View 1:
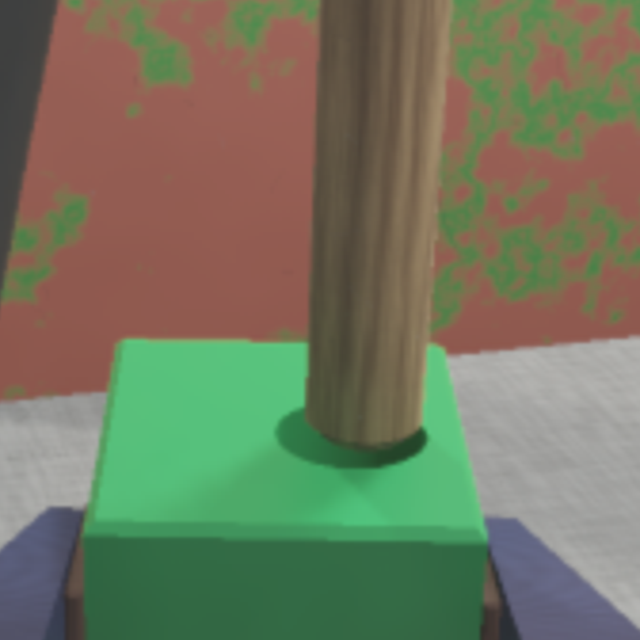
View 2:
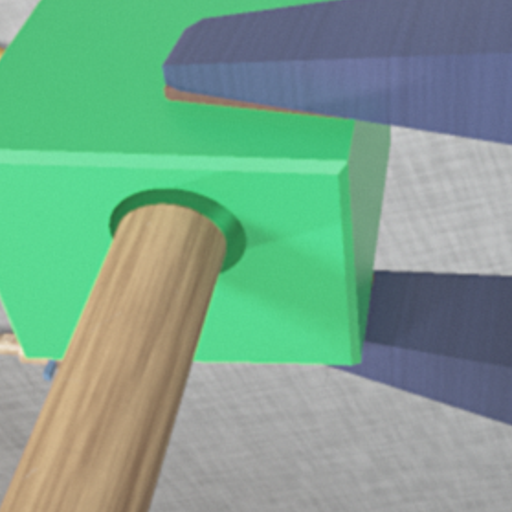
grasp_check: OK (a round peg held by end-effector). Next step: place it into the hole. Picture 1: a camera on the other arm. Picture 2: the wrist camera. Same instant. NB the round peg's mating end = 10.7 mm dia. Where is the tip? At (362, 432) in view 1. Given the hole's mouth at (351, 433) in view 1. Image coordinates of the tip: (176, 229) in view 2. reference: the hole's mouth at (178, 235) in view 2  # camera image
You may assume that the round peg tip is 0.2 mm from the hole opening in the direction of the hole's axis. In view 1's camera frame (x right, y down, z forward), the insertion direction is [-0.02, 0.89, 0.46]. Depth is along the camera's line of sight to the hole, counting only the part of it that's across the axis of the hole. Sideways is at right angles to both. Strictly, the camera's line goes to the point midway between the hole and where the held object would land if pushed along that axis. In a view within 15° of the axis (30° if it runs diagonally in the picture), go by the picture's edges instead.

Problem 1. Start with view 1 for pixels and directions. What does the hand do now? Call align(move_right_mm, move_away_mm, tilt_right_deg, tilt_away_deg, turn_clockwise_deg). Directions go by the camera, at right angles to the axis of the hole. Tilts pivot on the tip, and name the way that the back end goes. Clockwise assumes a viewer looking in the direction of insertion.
align(-1.0, -0.1, 0, 0, 0)
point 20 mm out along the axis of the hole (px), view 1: (361, 226)
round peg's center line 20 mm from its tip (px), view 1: (373, 224)
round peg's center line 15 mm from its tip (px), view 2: (132, 353)
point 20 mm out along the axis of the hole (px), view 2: (116, 407)
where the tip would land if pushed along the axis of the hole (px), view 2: (177, 228)
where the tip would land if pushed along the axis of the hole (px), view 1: (362, 434)

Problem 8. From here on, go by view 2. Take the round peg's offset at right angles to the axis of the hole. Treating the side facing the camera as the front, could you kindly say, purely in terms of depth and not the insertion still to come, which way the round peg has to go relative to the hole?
Toward the back

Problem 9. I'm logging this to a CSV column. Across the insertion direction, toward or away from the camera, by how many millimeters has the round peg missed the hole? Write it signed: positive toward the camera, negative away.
1.0
